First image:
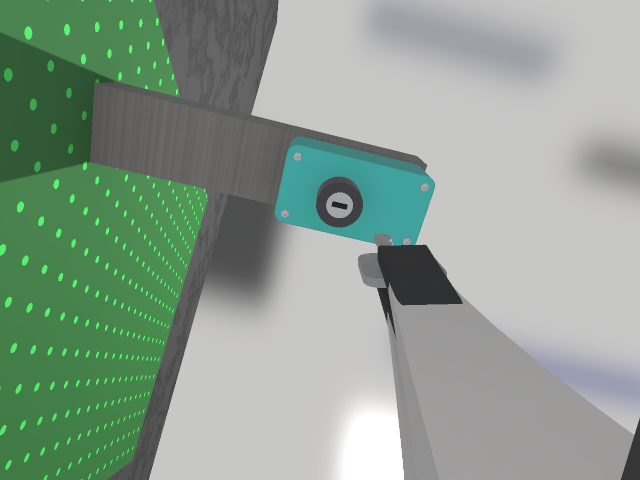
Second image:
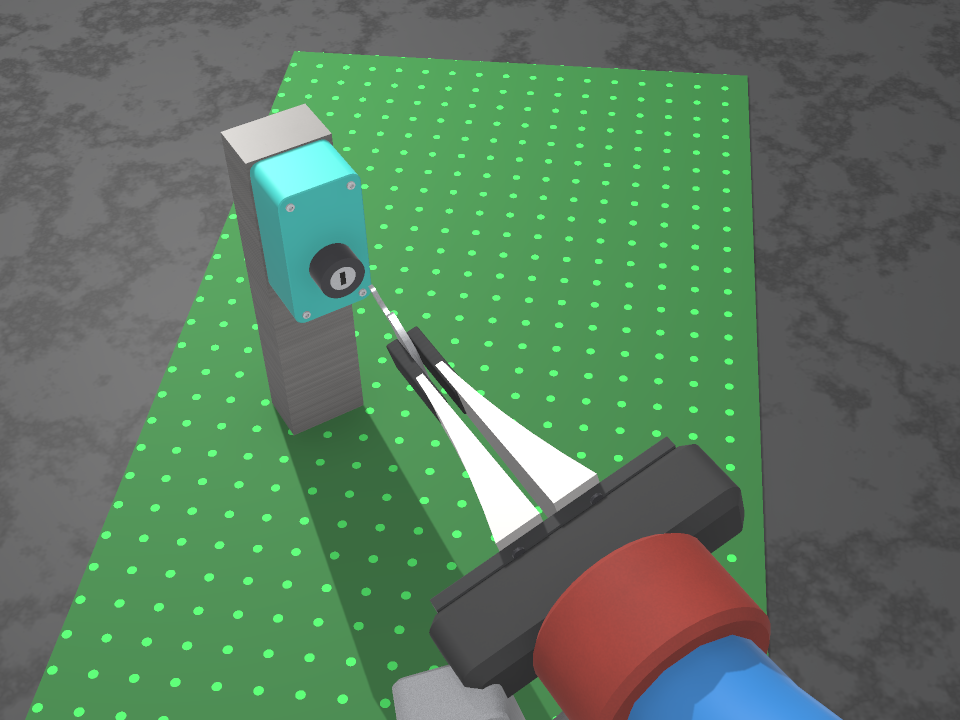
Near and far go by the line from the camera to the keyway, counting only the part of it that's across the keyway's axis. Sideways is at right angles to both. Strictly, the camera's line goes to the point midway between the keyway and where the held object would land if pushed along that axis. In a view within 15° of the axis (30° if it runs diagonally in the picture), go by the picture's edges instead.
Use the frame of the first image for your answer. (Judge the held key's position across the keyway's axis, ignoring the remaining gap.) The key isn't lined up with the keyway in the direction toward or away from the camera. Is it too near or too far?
Too far

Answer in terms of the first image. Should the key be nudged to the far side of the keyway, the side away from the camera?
No

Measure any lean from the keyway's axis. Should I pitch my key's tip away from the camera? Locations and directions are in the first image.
No.

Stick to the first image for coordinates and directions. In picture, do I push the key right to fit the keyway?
No

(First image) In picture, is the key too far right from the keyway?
Yes

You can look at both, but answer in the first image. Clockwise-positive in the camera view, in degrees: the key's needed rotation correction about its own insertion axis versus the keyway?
14.7°

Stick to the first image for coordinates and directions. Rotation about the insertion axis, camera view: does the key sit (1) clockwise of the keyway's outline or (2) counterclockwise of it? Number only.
2
